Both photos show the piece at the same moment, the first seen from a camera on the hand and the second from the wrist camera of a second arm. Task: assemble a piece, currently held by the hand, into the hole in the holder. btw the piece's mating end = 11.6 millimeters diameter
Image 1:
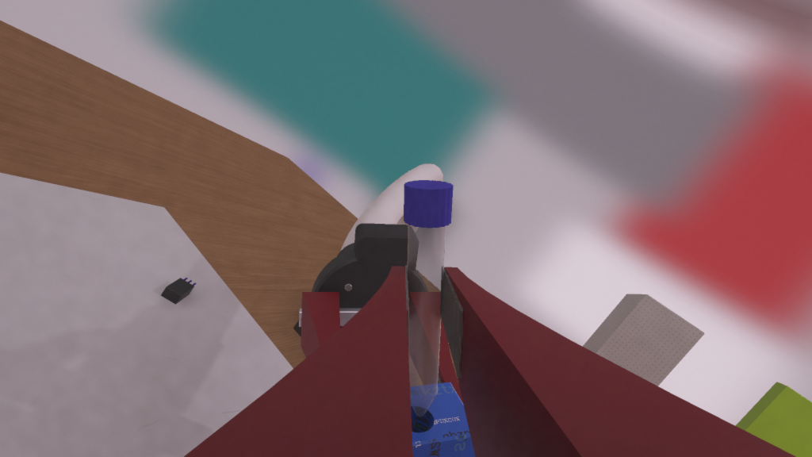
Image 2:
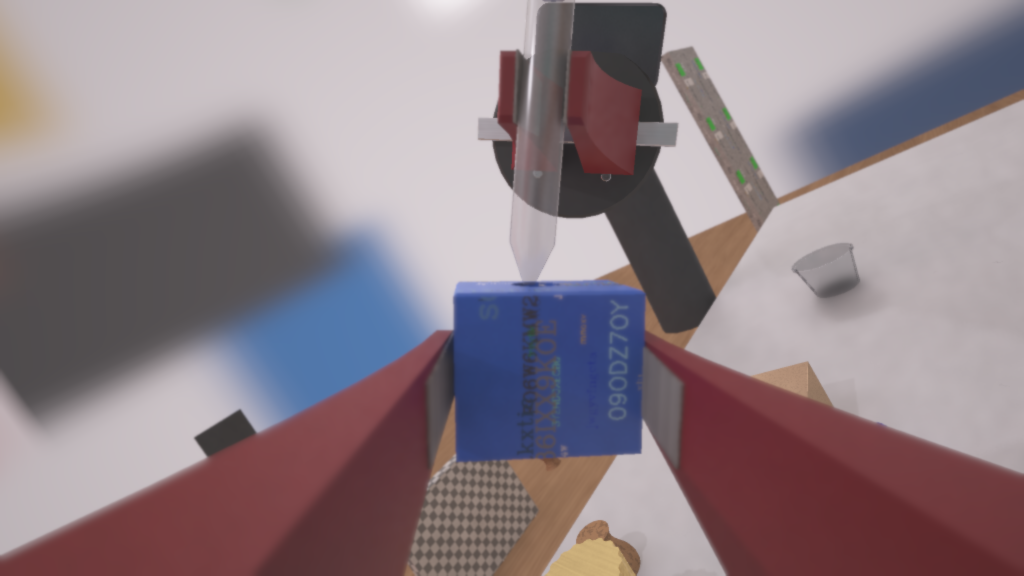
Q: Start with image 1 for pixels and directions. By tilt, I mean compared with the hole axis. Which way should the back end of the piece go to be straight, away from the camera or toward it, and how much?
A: Away from the camera, 3 degrees.
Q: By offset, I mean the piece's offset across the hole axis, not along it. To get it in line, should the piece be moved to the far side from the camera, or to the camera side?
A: To the camera side, 2.4 mm.
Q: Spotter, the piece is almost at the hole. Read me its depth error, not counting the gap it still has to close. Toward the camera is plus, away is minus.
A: -2.4 mm
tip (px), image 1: (420, 413)
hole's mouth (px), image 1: (416, 418)
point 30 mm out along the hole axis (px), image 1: (425, 344)
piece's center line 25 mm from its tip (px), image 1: (422, 355)
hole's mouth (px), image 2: (535, 284)
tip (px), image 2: (528, 284)
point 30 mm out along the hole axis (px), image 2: (535, 165)
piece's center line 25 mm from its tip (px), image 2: (536, 185)
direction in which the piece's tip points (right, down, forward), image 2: [-0.08, 0.99, 0.07]
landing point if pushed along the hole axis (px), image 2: (528, 285)
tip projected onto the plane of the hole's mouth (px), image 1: (420, 414)
